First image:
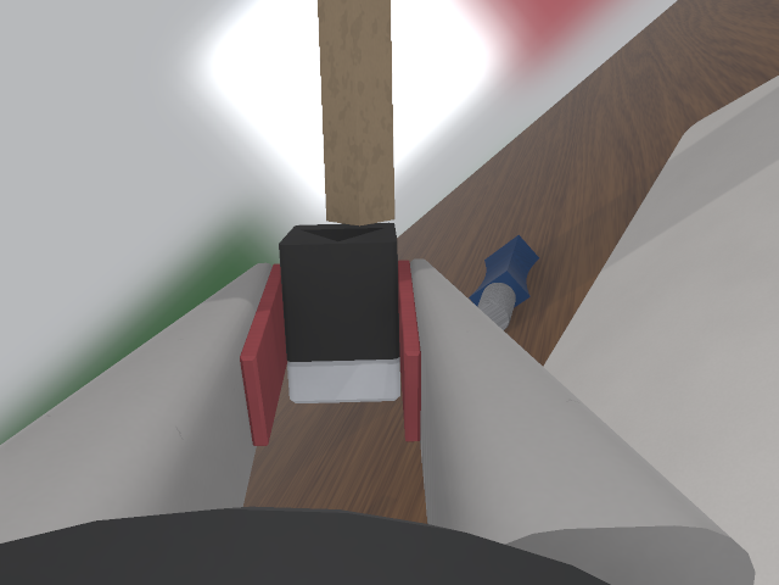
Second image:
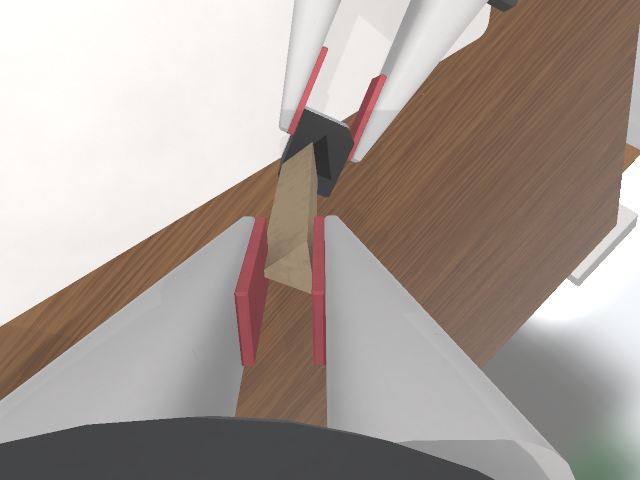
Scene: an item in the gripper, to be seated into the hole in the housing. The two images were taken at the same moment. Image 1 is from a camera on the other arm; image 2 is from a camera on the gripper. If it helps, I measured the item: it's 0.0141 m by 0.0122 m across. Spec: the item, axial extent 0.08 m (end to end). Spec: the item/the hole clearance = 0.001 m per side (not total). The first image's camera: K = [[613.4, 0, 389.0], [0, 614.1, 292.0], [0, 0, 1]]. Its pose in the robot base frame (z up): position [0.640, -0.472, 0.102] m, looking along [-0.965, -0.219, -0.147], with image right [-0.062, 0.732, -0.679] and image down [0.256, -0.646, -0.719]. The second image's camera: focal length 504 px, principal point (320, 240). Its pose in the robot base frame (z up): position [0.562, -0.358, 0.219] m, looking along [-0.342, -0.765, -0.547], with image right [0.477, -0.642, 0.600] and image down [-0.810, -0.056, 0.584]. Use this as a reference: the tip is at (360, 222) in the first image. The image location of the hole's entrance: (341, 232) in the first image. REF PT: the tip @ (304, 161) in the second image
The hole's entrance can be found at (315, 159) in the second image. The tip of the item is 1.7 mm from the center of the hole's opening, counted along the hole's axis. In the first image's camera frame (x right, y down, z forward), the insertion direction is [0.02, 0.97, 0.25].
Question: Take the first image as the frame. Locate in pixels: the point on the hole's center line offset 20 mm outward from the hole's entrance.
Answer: (336, 127)
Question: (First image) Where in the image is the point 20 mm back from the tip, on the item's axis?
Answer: (357, 117)
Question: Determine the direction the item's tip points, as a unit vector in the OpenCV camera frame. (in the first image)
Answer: [0.02, 0.98, 0.20]
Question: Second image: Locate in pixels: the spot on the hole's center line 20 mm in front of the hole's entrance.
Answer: (316, 174)
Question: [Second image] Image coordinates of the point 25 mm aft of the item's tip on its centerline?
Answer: (301, 185)
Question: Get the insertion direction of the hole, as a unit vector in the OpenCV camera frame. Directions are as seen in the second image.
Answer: [-0.02, -0.40, 0.92]
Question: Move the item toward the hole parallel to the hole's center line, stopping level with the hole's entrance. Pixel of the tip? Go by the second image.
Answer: (304, 160)
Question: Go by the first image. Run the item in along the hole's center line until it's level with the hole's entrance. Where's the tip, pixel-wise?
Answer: (360, 230)
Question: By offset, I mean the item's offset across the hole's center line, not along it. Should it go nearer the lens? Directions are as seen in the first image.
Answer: Yes
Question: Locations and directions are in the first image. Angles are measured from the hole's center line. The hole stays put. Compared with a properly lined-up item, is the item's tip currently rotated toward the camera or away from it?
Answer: The tip is rotated 3° toward the camera.
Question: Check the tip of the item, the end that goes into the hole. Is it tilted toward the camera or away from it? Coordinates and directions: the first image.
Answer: Toward the camera
